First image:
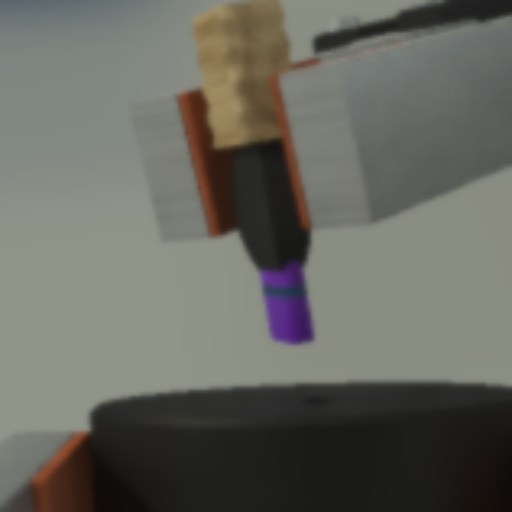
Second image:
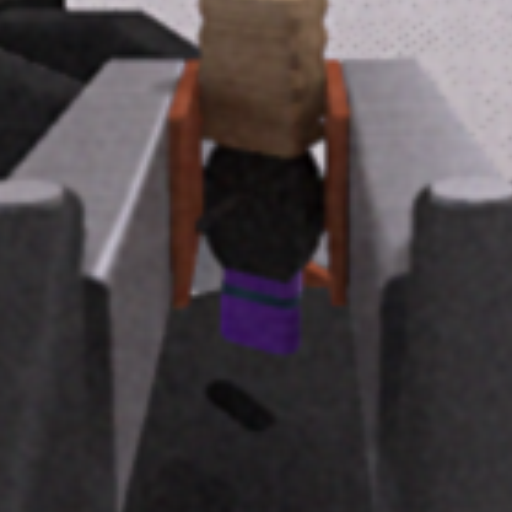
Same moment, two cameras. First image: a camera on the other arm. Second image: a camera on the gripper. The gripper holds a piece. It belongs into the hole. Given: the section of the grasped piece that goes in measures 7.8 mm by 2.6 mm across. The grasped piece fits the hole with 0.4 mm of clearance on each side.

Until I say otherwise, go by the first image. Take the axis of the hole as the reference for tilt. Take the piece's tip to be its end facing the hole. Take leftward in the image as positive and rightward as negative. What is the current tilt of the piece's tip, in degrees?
-7°
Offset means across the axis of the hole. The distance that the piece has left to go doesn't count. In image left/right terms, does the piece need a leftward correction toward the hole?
No
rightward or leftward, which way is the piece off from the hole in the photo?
leftward
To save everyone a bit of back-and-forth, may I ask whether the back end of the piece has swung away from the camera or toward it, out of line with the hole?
Toward
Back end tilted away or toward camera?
toward
